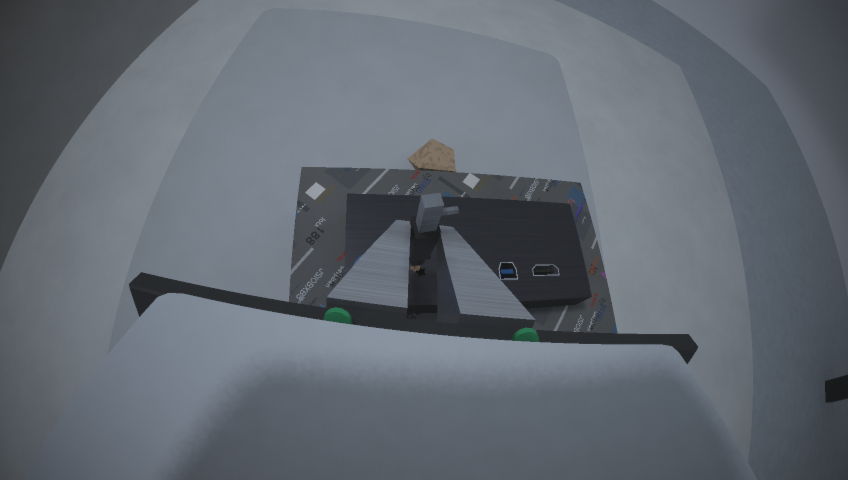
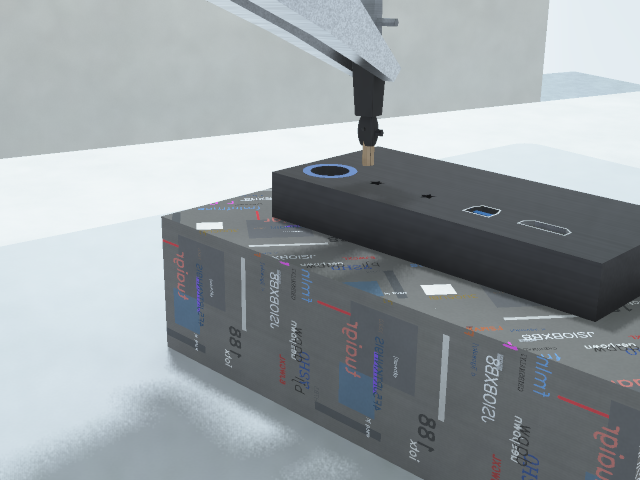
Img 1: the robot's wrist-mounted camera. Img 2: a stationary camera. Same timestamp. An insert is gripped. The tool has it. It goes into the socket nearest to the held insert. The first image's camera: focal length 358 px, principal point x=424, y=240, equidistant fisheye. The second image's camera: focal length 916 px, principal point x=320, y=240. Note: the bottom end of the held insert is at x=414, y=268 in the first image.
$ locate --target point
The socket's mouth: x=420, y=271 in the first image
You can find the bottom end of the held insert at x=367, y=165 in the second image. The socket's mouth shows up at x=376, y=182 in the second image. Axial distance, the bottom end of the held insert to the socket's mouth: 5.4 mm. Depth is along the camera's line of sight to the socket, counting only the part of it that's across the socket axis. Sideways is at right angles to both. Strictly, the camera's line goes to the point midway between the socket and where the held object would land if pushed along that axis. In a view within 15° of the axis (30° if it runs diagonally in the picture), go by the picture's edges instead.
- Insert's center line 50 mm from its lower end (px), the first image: x=430, y=207
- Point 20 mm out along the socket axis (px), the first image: x=429, y=255
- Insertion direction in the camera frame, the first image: [-0.18, 0.41, 0.89]
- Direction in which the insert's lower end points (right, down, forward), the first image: [-0.12, 0.45, 0.88]
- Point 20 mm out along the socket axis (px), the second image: x=378, y=122
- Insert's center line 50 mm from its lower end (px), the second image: x=370, y=8
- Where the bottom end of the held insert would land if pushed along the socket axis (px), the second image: x=367, y=180
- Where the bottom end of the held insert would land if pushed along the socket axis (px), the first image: x=412, y=272

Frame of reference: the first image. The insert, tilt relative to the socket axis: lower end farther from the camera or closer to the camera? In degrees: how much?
Closer, 1°

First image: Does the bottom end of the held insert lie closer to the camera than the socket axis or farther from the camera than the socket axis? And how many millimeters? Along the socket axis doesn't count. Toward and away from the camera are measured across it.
Closer, 2.1 mm

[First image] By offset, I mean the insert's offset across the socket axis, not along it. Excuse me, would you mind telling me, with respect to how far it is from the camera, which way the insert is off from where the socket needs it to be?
Too near the camera

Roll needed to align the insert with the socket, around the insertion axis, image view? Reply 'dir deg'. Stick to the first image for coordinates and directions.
cw 10

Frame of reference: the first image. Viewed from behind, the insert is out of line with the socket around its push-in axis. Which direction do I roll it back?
Clockwise

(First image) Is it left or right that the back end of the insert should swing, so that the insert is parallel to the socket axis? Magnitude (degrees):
Right, 4°

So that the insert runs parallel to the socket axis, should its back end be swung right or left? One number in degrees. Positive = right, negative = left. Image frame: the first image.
4

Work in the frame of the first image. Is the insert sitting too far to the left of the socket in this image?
Yes

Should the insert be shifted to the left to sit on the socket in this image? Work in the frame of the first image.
No

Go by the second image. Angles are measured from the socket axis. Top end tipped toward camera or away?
away

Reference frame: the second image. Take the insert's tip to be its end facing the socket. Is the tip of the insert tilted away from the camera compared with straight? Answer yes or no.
no
